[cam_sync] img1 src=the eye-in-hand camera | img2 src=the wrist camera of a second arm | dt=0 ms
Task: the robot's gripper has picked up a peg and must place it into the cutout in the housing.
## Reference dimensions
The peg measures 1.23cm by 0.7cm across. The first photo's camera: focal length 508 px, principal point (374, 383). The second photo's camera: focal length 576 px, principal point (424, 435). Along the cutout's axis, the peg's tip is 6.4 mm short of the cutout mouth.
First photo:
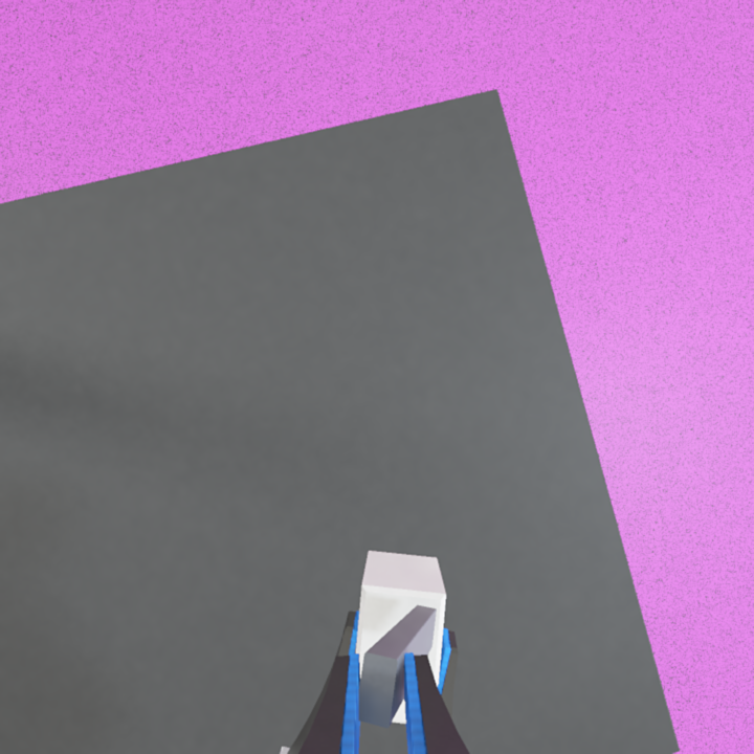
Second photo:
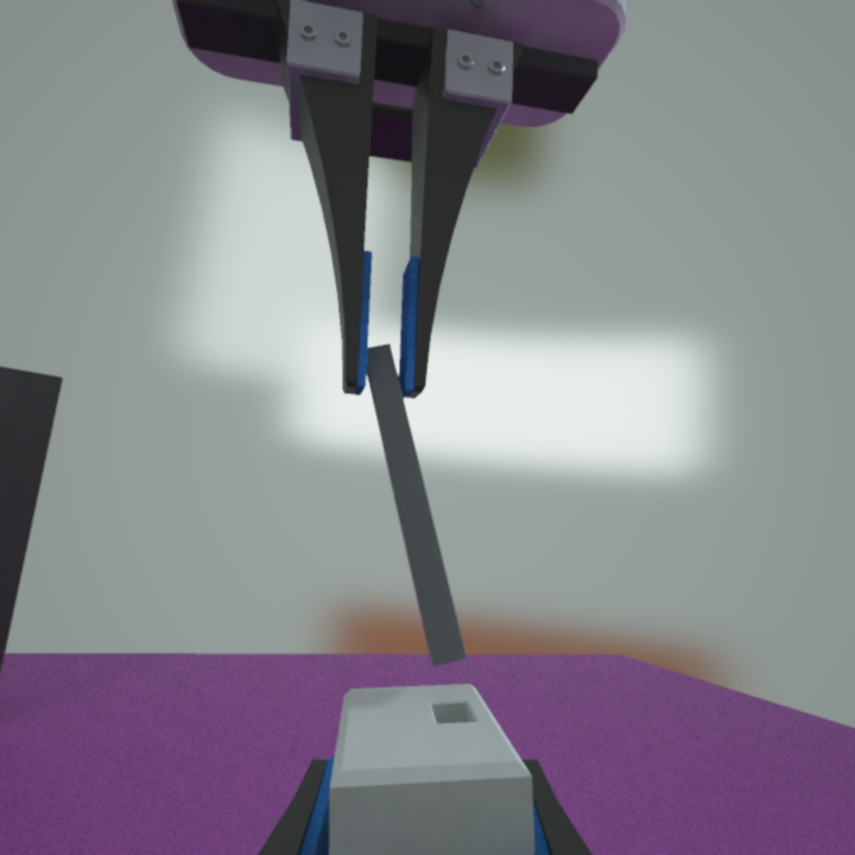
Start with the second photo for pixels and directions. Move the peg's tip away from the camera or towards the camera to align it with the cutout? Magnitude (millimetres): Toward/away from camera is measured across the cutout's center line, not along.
towards, 11.5 mm

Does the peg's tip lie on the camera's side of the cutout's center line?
no

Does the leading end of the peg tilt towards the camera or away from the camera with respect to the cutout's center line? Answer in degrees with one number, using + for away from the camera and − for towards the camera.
-12

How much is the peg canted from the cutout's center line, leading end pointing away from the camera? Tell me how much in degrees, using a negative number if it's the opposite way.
-12

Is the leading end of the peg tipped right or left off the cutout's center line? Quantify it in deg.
right, 13 degrees

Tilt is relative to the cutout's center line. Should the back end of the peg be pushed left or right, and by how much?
Right, 13°

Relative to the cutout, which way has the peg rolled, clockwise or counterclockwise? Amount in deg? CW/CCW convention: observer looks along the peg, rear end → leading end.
clockwise, 2 degrees

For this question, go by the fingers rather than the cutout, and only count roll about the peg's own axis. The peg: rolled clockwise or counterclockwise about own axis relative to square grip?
clockwise

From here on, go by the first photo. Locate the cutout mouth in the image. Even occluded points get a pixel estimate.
(417, 650)

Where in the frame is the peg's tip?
(424, 625)

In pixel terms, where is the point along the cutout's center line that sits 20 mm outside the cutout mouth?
(420, 681)

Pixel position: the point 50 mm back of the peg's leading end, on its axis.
(399, 659)

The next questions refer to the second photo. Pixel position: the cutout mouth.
(452, 711)

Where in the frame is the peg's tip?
(448, 662)

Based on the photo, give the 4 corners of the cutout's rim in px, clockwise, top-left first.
(430, 702), (465, 700), (476, 721), (437, 723)

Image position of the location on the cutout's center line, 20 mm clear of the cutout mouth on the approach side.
(450, 604)

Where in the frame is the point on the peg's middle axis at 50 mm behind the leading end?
(399, 450)

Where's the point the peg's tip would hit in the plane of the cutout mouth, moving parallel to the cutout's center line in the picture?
(449, 693)

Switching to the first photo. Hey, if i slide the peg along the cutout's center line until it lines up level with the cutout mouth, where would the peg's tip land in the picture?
(423, 617)

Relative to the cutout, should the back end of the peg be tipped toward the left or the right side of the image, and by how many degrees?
Toward the right side, 9 degrees

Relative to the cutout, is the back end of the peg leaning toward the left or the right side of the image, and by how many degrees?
Toward the left side, 9 degrees
